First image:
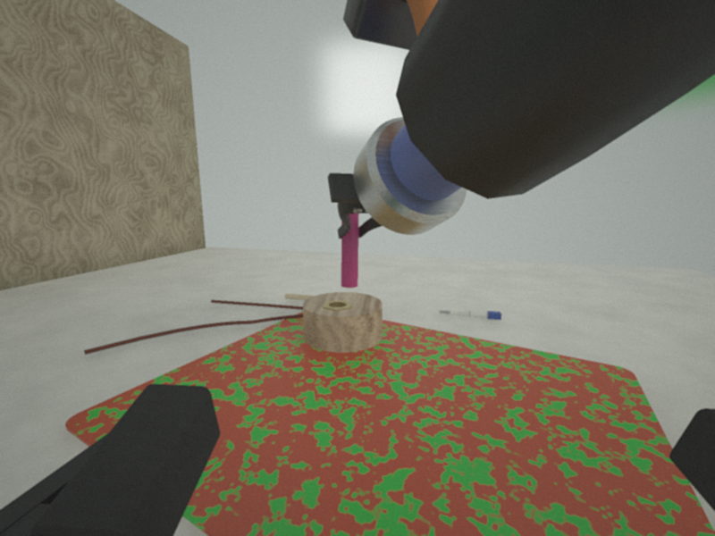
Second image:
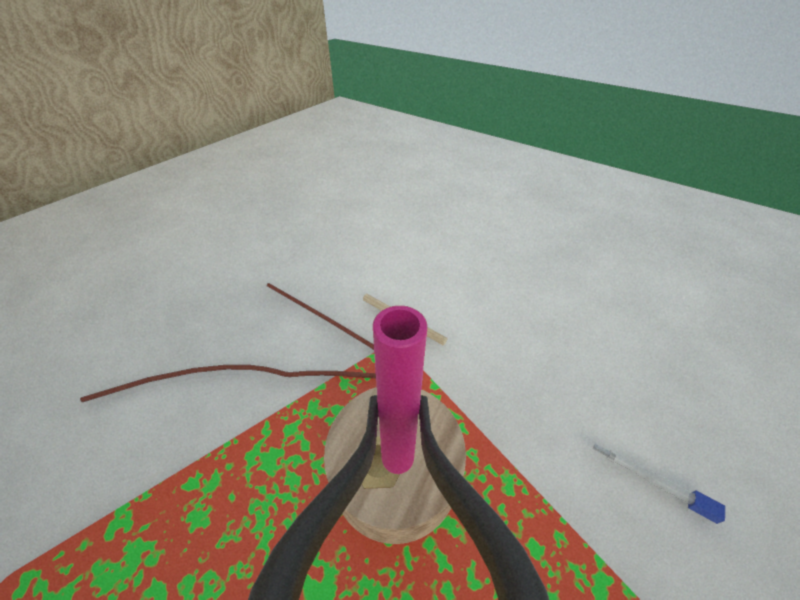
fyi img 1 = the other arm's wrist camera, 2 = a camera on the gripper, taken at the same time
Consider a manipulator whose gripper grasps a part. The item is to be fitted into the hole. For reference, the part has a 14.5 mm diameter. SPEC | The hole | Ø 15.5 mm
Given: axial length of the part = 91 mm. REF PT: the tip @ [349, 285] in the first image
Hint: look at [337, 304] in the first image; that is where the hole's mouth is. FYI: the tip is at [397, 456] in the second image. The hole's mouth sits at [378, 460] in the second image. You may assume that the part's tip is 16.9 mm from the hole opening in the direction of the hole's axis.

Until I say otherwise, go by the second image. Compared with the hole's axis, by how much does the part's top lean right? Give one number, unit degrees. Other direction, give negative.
0
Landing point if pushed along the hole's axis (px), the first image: [349, 304]
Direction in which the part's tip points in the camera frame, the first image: [-0.01, 0.98, 0.20]
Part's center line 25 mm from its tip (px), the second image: [398, 432]
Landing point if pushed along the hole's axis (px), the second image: [397, 470]
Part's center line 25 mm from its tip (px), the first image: [349, 257]
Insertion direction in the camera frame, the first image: [-0.01, 0.98, 0.20]

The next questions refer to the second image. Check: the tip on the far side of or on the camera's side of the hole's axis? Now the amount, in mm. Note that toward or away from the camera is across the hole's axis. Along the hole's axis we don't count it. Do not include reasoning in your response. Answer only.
5.2 mm to the camera's side

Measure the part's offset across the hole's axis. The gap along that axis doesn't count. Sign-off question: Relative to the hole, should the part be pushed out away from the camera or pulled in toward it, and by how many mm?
Out away from the camera, 5.2 mm

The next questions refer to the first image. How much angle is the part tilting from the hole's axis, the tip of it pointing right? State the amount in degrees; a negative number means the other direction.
0

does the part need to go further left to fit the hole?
yes
